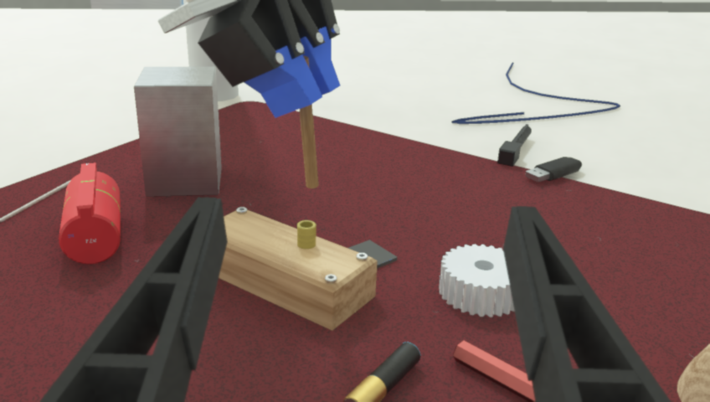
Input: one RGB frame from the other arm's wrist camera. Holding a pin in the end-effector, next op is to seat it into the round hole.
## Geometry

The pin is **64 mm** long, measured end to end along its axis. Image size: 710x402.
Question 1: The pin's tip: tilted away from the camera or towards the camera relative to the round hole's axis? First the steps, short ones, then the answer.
Tip at (312, 185)
30 mm back along its center line: (307, 129)
If it were straight, that would be at (312, 127)
The difference has a component of 1.6 px towards the camera
At about 0.73 px/mm, that's 1.6 / 0.73 = 2.2 mm
Its upper end leans asin(2.2 / 30) = 4° that way, so its tip points away from the camera
So: away
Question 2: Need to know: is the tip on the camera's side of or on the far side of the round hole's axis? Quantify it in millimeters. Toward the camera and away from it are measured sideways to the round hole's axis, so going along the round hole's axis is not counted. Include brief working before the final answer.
Tip at (312, 185), round hole at (306, 224)
Gap along the axis ≈ 21.0 mm
Pushed straight in, it lands at (312, 223)
Its miss has a component of 0.8 px away from the camera
Scale that way ≈ 0.93 px/mm
Offset = 0.8 / 0.93 = 0.9 mm
So: far side, 0.9 mm
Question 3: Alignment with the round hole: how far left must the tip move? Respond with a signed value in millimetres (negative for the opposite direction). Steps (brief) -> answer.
Tip at (312, 185), round hole at (306, 224)
Gap along the axis ≈ 21.0 mm
Pushed straight in, it lands at (312, 223)
Its miss has a component of 5.6 px right
Scale that way ≈ 2.0 px/mm
Offset = 5.6 / 2.0 = 2.8 mm
So: 2.8
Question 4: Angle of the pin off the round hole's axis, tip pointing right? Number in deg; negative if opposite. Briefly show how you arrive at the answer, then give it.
Tip at (312, 185)
30 mm back along its center line: (307, 129)
If it were straight, that would be at (312, 127)
The difference has a component of 5.2 px left
At about 2.14 px/mm, that's 5.2 / 2.14 = 2.4 mm
Its upper end leans asin(2.4 / 30) = 5° that way, so its tip points right
So: 5
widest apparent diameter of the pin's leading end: 12 px
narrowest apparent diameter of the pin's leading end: 6 px
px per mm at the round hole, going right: 2.0
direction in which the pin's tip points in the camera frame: [0.04, 0.86, 0.50]
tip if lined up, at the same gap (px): (306, 186)
